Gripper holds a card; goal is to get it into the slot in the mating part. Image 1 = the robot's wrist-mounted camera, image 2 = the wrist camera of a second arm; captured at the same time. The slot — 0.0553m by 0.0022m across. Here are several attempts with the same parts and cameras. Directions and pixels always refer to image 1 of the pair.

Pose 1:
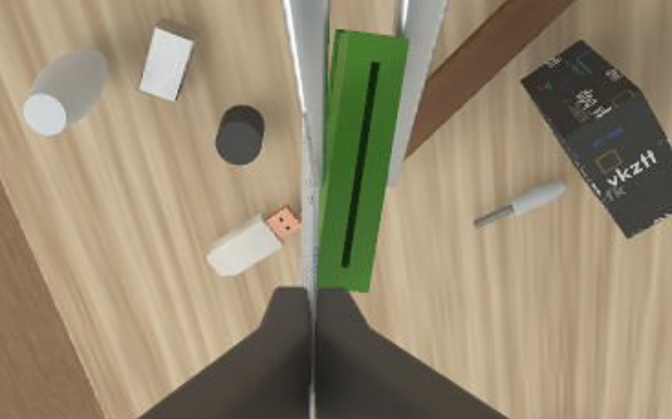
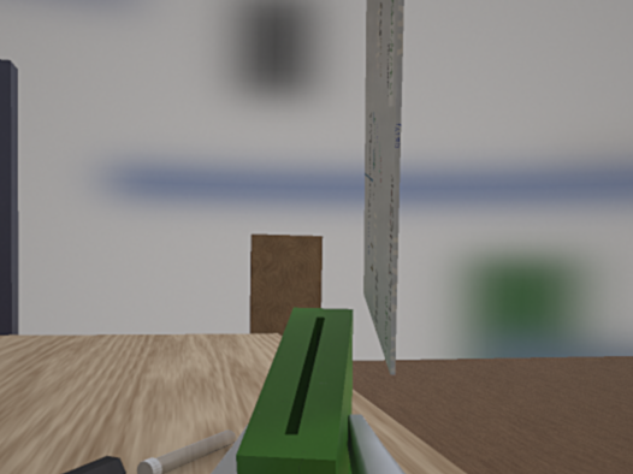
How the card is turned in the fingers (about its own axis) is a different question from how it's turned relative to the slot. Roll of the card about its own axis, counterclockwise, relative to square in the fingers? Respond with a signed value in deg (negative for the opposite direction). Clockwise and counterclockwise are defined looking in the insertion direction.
0
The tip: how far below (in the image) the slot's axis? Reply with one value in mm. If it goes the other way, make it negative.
11.6
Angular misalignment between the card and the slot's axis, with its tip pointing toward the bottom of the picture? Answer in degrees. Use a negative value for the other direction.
-3
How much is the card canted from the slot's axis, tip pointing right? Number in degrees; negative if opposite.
0
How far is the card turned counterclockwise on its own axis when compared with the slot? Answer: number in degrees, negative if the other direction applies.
6
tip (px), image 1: (302, 214)
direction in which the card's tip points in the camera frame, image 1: [0.00, -0.33, 0.94]

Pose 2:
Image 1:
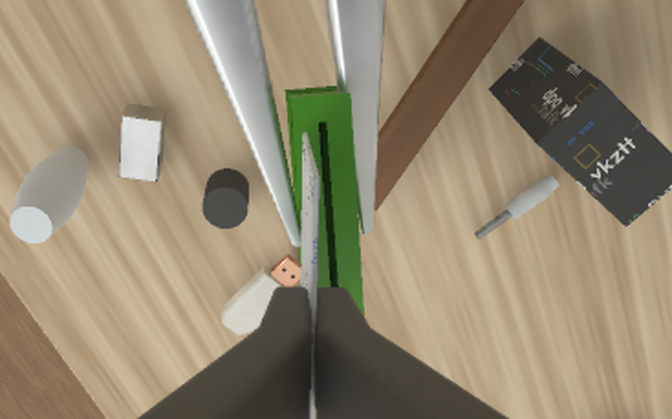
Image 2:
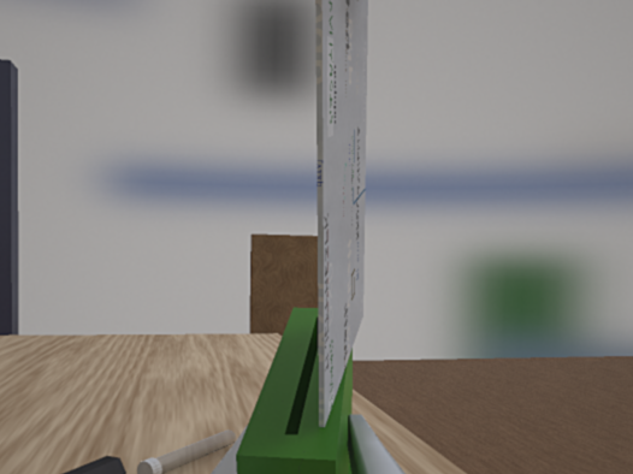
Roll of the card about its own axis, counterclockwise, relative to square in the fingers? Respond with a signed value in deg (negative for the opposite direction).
0
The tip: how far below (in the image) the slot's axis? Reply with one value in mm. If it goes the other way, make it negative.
2.2
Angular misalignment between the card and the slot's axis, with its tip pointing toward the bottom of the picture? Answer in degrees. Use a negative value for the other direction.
0
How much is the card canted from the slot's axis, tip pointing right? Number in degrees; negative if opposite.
0
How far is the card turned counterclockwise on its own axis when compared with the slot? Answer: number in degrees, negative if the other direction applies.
-6
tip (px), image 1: (302, 234)
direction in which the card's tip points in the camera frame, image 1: [0.00, -0.26, 0.97]

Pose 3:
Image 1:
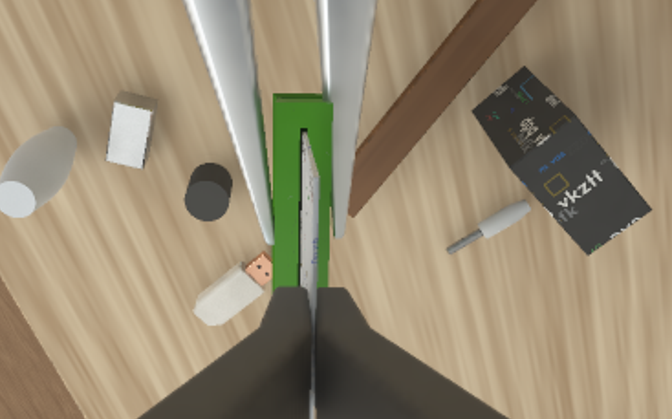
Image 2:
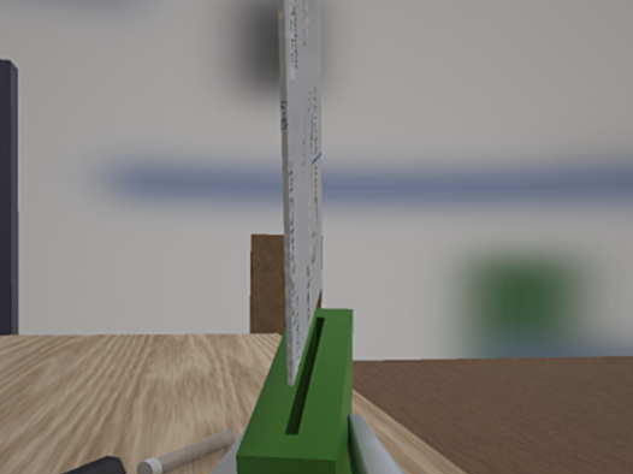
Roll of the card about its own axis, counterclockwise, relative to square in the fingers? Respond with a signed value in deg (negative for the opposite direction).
0
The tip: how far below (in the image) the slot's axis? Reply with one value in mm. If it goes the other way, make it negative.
0.0
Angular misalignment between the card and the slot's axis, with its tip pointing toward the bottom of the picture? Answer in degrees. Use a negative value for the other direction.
0
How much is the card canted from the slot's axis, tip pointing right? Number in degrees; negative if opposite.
0
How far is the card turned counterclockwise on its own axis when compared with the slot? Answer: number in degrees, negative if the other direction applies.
0
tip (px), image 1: (302, 234)
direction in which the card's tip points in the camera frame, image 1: [0.00, -0.26, 0.97]

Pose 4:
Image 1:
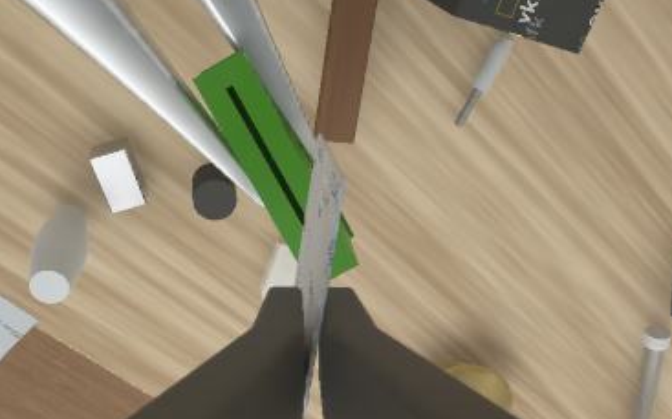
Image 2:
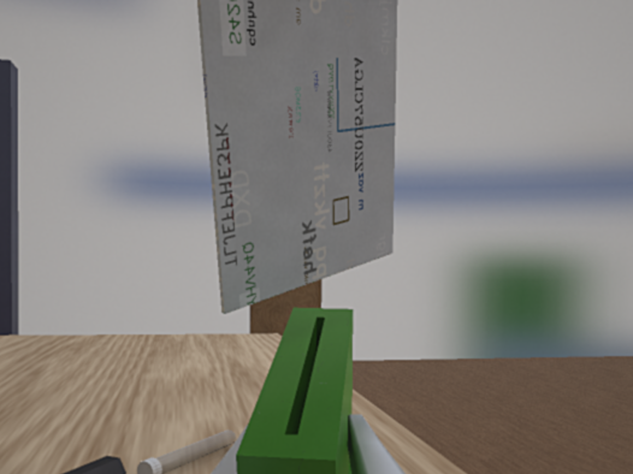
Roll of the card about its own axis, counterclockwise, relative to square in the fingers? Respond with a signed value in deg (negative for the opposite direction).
-8
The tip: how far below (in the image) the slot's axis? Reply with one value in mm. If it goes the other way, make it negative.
13.7
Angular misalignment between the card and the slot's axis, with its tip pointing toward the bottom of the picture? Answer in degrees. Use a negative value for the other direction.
2
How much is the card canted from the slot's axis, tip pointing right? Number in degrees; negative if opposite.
0
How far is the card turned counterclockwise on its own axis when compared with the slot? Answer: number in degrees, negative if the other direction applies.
-38
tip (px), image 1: (303, 234)
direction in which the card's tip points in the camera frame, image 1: [0.00, -0.26, 0.97]

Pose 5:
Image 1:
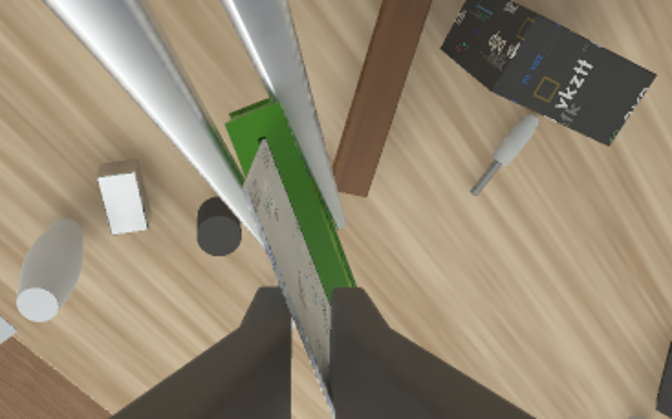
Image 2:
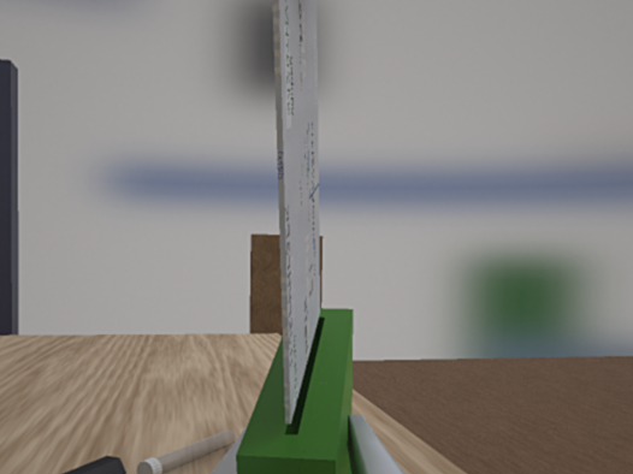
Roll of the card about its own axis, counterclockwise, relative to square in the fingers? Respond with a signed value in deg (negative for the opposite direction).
22
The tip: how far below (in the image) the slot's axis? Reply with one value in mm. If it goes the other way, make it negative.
-0.2
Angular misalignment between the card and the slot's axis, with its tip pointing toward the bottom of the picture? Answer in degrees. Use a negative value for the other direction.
0
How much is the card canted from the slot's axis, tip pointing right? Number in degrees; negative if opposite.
0
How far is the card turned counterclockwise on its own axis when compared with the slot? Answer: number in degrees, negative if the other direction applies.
0
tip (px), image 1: (300, 234)
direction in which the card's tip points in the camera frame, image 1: [0.00, -0.26, 0.97]

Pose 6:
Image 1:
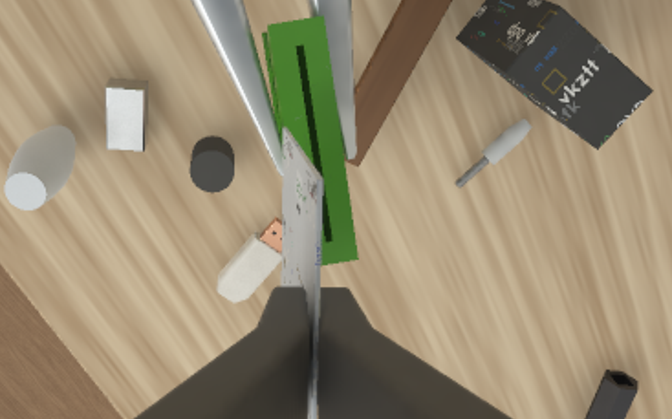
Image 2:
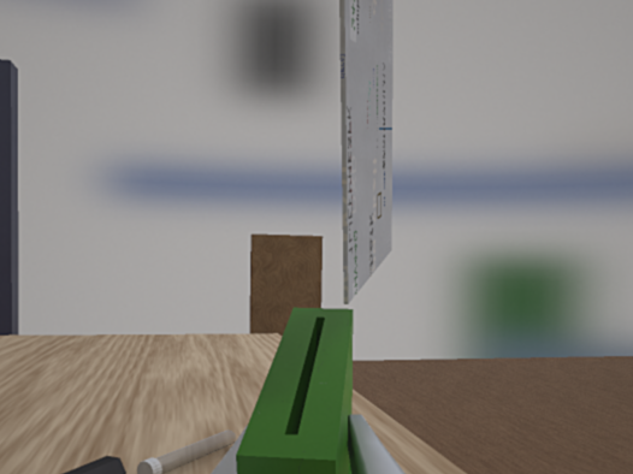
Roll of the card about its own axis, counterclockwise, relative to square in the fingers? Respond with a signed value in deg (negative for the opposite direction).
0
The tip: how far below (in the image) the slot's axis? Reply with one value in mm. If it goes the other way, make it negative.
21.1
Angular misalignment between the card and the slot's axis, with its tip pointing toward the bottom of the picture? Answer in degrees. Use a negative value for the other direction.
-3
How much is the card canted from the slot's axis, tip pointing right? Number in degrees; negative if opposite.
-2
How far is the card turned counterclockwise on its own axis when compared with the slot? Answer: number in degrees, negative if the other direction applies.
-10
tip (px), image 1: (283, 229)
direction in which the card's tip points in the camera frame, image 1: [-0.07, -0.28, 0.96]
